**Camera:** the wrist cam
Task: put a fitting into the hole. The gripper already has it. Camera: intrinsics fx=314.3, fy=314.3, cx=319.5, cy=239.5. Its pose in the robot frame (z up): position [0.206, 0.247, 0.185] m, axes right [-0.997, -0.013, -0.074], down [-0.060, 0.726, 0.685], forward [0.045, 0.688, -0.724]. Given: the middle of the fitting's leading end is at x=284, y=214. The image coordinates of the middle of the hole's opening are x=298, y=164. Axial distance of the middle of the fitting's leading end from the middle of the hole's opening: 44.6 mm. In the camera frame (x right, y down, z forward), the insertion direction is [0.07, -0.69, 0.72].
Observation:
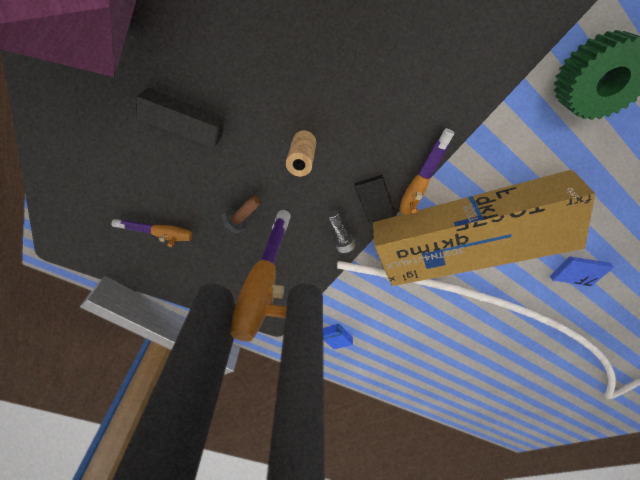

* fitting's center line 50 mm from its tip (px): x=251, y=308
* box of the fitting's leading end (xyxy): [277, 209, 290, 219]
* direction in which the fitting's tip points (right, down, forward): [0.15, -0.71, 0.68]
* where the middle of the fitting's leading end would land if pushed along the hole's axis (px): x=296, y=165
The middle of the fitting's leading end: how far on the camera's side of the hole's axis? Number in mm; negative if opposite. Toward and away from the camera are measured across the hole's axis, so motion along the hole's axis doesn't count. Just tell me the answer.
-1
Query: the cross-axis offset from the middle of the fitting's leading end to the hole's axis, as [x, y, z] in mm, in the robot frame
[-1.4, -0.3, 0.0]
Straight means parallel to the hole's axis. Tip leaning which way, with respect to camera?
Toward the camera.
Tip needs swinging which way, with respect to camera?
Away from the camera.
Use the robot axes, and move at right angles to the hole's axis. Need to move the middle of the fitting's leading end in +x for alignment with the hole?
no
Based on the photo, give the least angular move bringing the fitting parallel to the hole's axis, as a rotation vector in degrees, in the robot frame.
[3, -4, 0]
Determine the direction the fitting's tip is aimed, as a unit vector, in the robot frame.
[-0.08, -0.05, -1.00]
